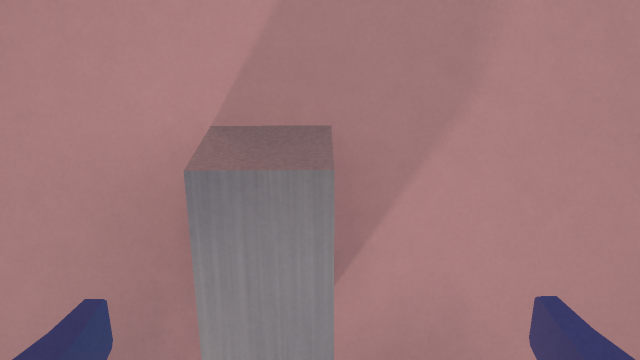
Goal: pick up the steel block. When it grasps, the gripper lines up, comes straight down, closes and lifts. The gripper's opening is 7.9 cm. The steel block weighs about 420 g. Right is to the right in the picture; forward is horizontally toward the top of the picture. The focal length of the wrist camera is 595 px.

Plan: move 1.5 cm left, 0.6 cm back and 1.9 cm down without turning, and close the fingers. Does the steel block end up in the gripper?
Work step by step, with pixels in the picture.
Open fingertips: (74, 293) and (432, 290)
Their height above the table: 3.7 cm
Way in: clear.
Between the pads: nothing. They close 0.4 cm short of it.
Answer: No.
